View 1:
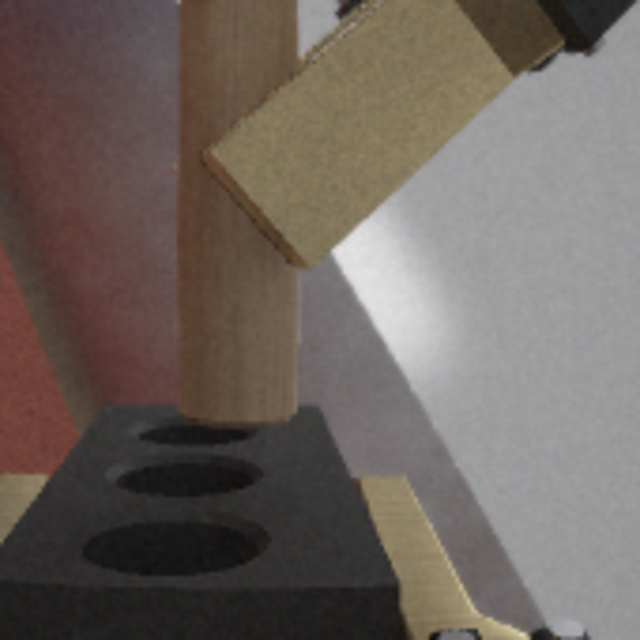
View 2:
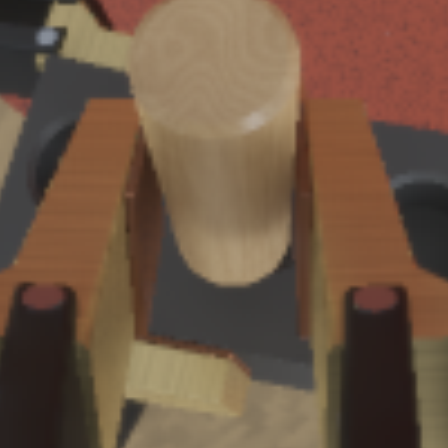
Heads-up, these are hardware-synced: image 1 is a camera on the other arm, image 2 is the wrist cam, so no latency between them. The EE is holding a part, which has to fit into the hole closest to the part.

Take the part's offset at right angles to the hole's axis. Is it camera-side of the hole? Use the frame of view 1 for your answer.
Yes.
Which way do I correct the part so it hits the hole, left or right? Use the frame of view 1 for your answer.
left
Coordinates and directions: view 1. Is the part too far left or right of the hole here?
right
